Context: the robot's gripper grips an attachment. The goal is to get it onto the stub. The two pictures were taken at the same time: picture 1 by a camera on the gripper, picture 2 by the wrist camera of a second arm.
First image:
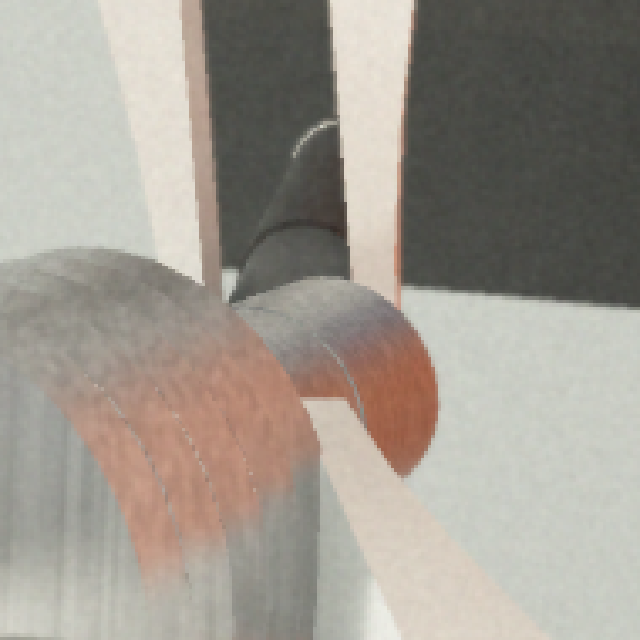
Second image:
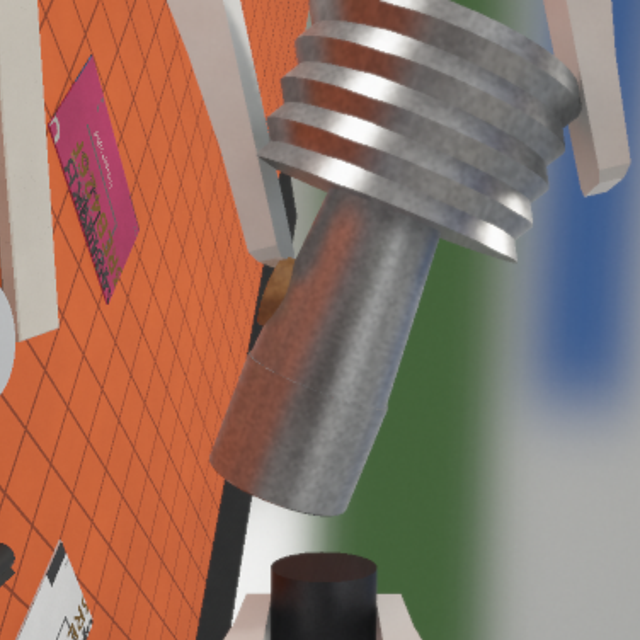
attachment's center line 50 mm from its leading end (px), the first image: (64, 518)
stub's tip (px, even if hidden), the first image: (278, 372)
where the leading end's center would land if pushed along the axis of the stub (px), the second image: (277, 570)
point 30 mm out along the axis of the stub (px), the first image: (247, 464)
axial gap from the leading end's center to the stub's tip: 13.7 mm
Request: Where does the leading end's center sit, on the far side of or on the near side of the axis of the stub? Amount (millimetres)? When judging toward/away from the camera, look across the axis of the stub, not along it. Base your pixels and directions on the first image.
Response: near side, 4.7 mm
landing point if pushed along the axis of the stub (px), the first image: (342, 349)
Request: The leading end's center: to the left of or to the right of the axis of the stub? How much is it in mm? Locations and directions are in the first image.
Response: right, 6.0 mm
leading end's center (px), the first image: (334, 386)
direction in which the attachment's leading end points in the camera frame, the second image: [-0.37, 0.91, 0.17]
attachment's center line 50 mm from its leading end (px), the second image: (401, 171)
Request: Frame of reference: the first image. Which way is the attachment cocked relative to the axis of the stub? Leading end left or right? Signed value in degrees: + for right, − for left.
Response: 21
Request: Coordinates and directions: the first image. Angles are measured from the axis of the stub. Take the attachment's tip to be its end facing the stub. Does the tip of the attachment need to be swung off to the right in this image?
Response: No.
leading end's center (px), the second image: (277, 483)
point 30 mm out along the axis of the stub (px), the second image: (326, 376)
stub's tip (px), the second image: (323, 566)
